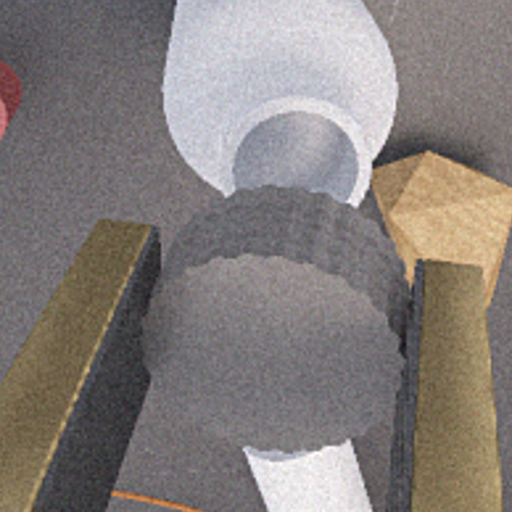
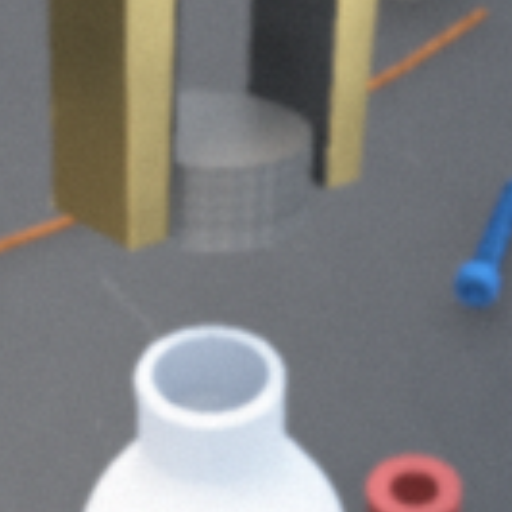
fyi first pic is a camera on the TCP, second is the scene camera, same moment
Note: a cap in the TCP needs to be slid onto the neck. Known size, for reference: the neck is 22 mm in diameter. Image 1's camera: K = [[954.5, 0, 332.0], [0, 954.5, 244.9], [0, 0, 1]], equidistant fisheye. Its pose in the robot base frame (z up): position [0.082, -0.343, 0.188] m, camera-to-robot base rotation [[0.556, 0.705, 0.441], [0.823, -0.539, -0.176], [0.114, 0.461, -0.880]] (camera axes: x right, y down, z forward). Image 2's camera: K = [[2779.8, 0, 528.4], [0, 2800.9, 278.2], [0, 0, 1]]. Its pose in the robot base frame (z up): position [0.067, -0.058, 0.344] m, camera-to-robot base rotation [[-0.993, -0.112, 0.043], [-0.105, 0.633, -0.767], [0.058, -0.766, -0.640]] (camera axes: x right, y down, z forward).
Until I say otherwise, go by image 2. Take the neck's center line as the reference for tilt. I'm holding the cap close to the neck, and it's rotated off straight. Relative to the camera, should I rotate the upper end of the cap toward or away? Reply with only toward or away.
toward

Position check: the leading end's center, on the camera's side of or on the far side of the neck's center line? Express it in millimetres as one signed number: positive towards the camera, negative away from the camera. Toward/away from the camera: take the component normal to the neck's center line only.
-4.8

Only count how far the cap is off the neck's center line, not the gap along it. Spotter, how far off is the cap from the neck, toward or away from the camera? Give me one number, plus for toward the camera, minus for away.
-4.8 mm

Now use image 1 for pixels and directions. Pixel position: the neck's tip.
[296, 170]

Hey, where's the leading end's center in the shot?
[286, 289]

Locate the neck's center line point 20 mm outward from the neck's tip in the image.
[308, 233]

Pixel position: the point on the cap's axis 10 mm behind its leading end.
[273, 345]

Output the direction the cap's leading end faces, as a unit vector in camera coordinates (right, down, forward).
[0.11, -0.59, 0.80]

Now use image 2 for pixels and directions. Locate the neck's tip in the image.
[210, 374]

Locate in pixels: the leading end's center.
[207, 210]

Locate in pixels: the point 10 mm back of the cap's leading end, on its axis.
[209, 146]

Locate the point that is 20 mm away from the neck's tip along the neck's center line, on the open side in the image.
[208, 271]

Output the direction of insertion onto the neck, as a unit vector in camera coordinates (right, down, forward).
[-0.06, 0.77, 0.64]

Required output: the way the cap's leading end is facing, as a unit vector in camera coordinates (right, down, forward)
[-0.09, 0.91, 0.42]

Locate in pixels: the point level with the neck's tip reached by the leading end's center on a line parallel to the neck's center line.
[210, 352]

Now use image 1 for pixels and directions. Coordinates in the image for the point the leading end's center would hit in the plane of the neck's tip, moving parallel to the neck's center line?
[273, 193]
